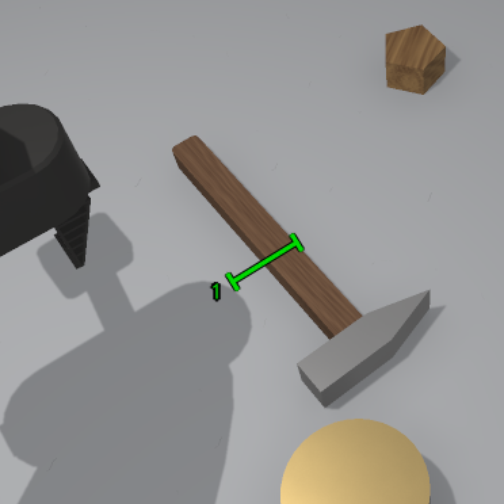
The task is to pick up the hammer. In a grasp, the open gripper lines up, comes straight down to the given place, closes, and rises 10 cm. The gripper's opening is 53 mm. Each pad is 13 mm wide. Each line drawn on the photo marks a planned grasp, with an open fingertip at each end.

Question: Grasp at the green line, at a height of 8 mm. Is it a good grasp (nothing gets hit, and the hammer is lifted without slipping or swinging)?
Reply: No
